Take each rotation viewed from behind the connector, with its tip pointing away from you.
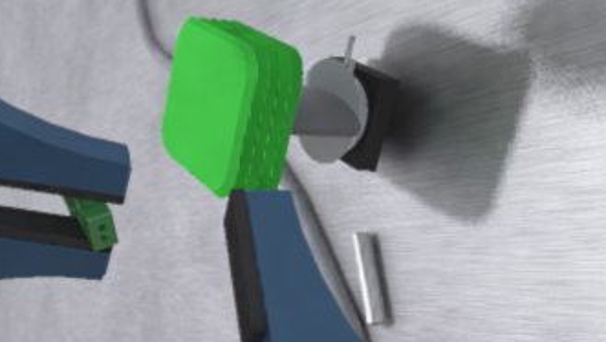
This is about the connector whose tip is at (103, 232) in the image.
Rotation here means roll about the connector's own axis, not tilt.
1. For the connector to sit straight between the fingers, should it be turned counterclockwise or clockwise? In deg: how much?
Counterclockwise, 24°
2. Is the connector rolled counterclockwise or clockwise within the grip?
Clockwise
